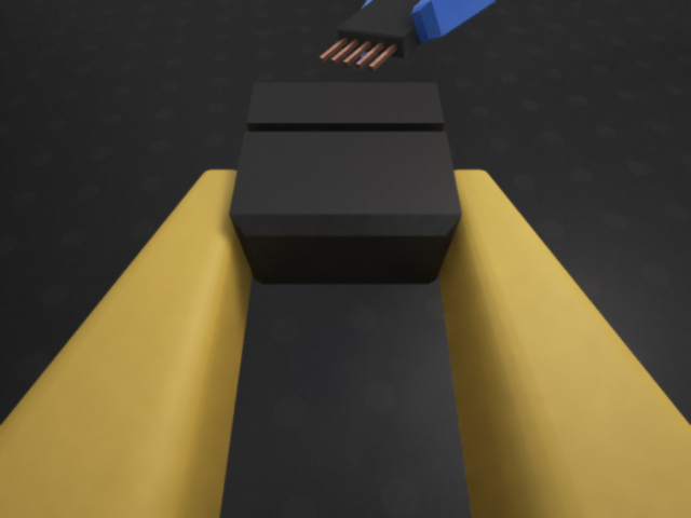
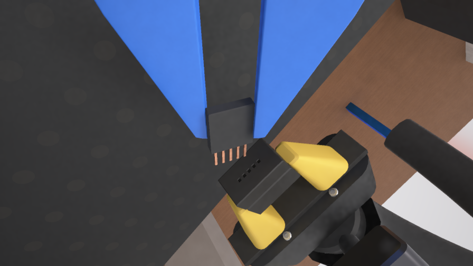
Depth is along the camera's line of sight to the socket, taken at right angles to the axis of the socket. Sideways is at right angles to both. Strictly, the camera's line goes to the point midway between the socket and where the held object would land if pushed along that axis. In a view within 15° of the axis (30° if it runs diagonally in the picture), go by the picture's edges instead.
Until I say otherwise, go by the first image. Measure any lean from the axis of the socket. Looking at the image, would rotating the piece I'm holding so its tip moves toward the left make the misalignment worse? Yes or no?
Yes
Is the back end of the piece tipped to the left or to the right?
right
